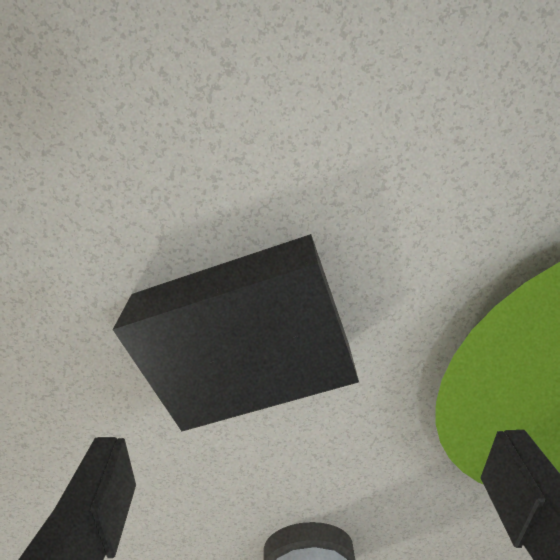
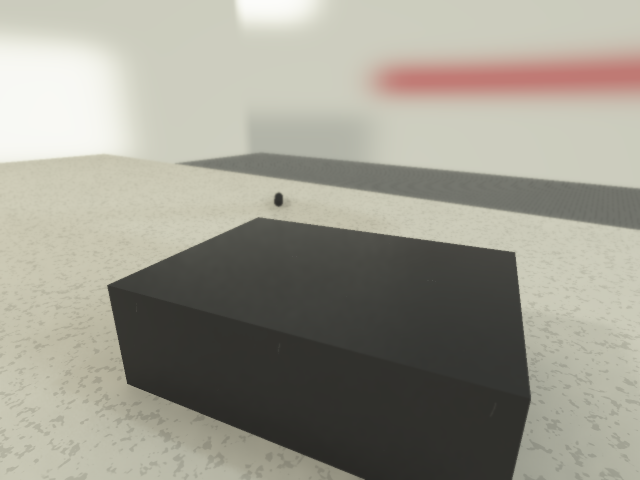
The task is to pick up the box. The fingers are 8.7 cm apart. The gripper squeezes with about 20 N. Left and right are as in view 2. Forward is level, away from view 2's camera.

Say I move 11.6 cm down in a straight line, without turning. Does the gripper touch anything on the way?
No.
